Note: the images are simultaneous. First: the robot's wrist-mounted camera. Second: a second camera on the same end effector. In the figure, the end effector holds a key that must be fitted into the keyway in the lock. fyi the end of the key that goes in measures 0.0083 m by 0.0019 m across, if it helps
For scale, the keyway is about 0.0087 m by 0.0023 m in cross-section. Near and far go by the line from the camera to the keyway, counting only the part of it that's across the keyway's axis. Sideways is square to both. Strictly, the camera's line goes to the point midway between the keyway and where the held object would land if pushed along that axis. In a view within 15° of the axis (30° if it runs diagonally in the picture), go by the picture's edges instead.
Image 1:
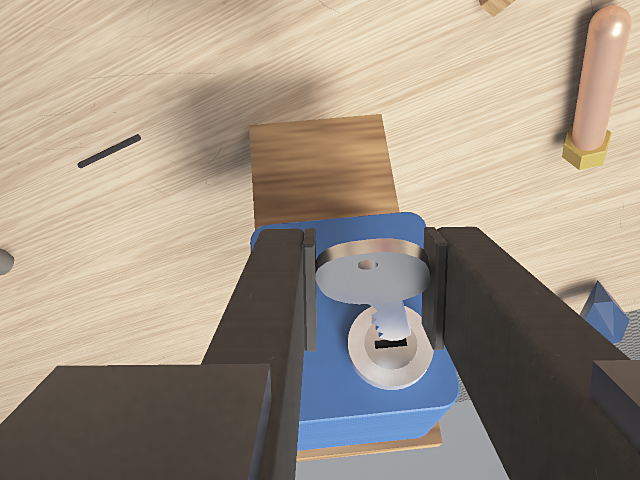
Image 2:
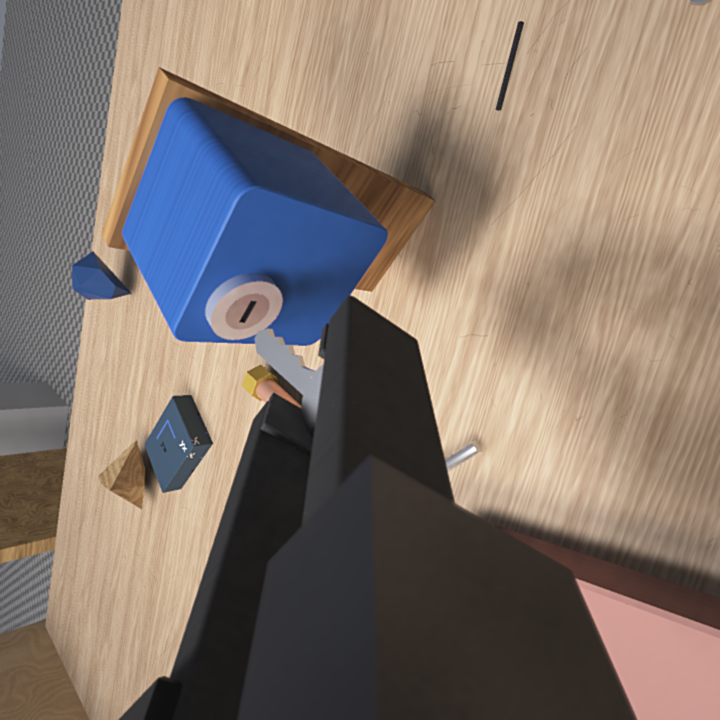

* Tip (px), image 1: (395, 336)
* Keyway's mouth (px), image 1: (390, 343)
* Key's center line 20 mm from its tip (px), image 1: (384, 305)
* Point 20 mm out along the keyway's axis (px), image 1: (398, 318)
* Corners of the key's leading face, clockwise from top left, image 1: (390, 333), (400, 332), (400, 340), (390, 340)
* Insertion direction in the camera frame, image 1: [0.01, 0.46, 0.89]
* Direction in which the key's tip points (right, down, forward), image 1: [0.23, 0.49, 0.84]
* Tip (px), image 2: (258, 335)
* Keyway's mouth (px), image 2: (247, 311)
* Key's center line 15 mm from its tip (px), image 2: (290, 362)
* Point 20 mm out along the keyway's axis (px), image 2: (277, 358)
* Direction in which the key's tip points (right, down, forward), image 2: [-0.68, -0.53, 0.50]
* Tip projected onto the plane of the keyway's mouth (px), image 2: (243, 311)
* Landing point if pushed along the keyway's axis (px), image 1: (391, 348)

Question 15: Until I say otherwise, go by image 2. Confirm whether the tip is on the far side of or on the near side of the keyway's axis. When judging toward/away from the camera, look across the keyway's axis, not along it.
Near side

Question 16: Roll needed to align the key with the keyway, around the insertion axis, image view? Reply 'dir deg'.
ccw 5

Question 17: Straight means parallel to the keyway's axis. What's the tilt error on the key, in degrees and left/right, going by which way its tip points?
12° left

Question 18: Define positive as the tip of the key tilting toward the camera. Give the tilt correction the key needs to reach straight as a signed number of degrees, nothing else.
5

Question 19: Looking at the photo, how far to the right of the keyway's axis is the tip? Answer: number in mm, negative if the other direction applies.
-1.0

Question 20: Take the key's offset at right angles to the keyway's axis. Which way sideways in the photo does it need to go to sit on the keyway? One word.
right
